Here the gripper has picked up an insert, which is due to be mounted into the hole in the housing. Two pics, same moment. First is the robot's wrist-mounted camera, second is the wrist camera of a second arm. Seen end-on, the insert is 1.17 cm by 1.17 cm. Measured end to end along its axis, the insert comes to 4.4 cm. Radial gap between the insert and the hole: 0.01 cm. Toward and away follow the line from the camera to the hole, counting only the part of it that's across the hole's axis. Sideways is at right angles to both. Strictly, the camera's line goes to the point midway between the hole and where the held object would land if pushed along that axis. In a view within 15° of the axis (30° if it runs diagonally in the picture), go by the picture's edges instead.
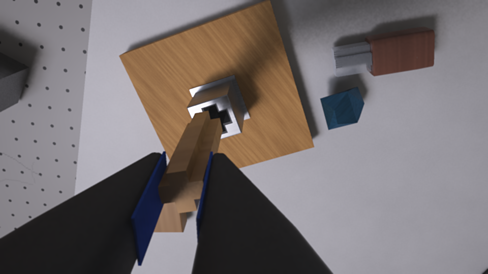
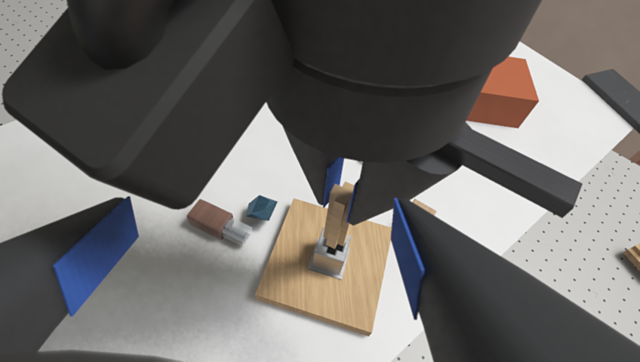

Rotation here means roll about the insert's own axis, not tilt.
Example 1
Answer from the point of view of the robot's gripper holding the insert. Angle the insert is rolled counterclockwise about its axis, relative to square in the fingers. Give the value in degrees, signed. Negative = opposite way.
11

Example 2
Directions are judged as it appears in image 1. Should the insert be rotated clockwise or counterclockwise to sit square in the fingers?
clockwise

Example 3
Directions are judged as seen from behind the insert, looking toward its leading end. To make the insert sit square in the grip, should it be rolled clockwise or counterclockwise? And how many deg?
11 degrees clockwise

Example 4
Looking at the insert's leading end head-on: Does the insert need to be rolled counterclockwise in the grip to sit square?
yes

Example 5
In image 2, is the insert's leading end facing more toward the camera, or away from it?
away
